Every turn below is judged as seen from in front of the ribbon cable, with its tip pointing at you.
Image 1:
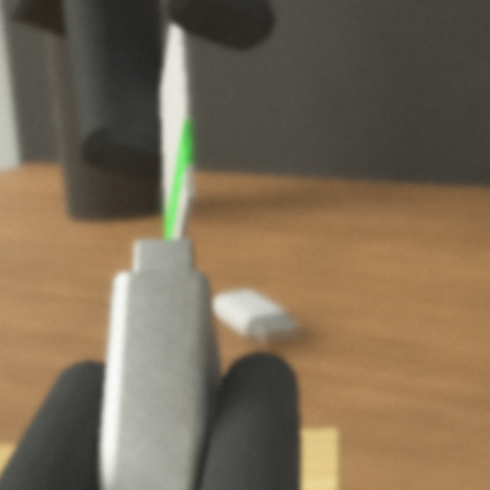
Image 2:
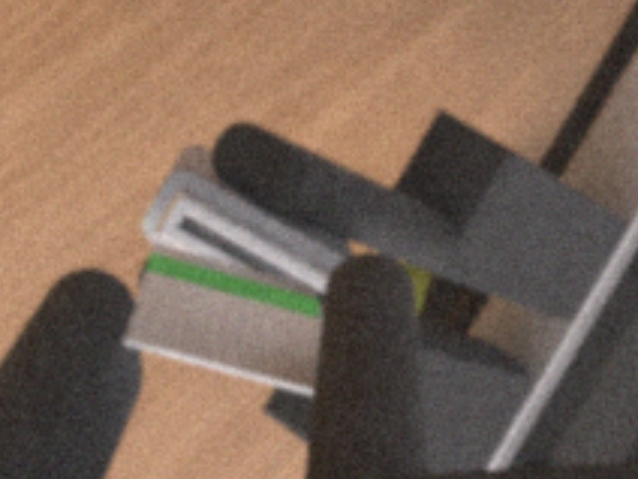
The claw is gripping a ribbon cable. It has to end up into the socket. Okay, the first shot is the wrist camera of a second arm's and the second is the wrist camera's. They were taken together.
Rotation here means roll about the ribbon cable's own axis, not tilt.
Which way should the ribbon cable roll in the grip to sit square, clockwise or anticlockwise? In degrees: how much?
21 degrees clockwise

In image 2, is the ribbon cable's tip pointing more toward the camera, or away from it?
away

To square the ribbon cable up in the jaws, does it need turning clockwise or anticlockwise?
clockwise
